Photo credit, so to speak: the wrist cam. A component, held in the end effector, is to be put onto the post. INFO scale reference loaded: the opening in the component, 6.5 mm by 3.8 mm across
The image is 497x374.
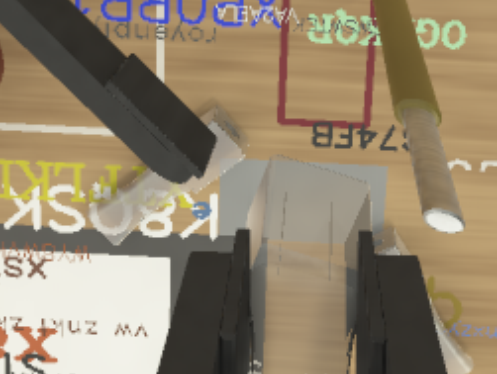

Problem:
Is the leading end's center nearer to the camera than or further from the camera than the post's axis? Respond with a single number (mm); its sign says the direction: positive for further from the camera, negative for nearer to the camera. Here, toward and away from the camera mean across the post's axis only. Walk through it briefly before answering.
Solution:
Leading end at (308, 199), post at (444, 222)
Gap along the axis ≈ 1.8 mm
Pushed straight on, it lands at (308, 193)
Its miss has a component of 42.9 px nearer to the camera
Scale that way ≈ 6.67 px/mm
Offset = 42.9 / 6.67 = 6.4 mm
Answer: -6.4

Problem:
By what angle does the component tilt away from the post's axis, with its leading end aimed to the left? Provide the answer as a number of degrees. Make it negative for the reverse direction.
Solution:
-2

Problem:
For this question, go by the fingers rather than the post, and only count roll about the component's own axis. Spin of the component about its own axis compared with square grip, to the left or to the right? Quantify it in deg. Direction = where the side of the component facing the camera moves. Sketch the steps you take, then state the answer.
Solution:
Across its leading end, its midline runs from (259, 184) to (357, 214)
Square in the fingers, that would run from (256, 197) to (360, 201)
So it's rolled about 19° to the right
Answer: 19° right

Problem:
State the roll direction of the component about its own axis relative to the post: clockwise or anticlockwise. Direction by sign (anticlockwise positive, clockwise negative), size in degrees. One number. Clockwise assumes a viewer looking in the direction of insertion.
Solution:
-1

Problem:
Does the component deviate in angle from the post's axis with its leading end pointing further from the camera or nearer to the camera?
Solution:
nearer

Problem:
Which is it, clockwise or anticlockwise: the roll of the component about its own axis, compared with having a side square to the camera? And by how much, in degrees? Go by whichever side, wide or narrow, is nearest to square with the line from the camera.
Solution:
17° clockwise
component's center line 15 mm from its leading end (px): (304, 275)
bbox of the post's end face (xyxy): [426, 212, 462, 232]
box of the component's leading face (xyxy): [246, 151, 371, 246]
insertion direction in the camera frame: [0.03, -0.26, 0.96]
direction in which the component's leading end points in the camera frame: [0.05, -0.40, 0.91]
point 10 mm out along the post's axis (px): (454, 262)
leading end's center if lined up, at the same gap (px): (446, 229)
